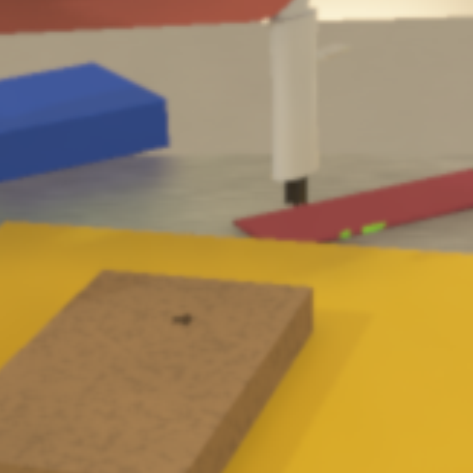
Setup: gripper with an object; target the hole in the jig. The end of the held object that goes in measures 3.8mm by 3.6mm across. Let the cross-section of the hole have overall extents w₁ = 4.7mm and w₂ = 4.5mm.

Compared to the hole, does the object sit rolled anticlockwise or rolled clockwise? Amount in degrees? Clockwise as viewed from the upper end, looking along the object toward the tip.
Hard to tell from this view: probably between 38° clockwise and 20° anticlockwise. A closer look or another angle would help.
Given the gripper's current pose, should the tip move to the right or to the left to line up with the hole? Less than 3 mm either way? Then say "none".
Left
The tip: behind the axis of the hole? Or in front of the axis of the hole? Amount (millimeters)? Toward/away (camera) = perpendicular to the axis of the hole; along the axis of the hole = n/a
26.4 mm behind
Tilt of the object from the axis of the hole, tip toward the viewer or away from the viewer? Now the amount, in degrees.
0°
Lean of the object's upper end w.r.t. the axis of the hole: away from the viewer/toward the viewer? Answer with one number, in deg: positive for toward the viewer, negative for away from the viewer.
0
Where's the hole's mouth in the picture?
(183,319)
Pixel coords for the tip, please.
(296,203)
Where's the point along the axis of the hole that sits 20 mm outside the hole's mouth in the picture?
(176,193)
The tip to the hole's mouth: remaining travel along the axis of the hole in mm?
8.1 mm
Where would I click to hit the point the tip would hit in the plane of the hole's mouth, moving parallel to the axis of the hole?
(297,249)
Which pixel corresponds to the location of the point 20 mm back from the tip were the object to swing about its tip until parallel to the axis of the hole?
(294,81)
